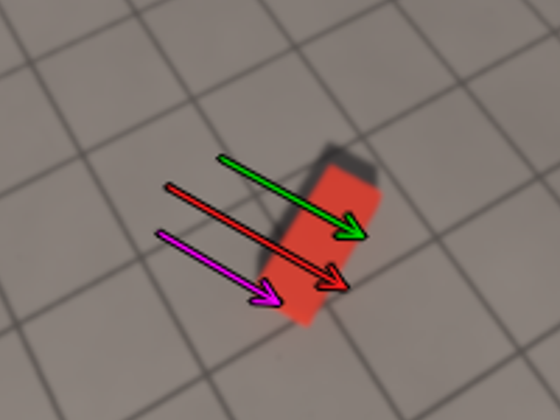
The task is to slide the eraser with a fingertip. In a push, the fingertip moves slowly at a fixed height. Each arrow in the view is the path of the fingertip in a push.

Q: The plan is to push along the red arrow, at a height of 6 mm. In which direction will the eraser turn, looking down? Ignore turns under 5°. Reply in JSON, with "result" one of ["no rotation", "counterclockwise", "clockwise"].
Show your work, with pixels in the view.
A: The push goes from (168, 187) to (344, 287).
In the view, it goes mostly right.
The center of mass is at (319, 244).
The push's line passes below the center of mass.
Pushing right, below the center of mass, turns it counterclockwise.
Answer: {"result": "counterclockwise"}
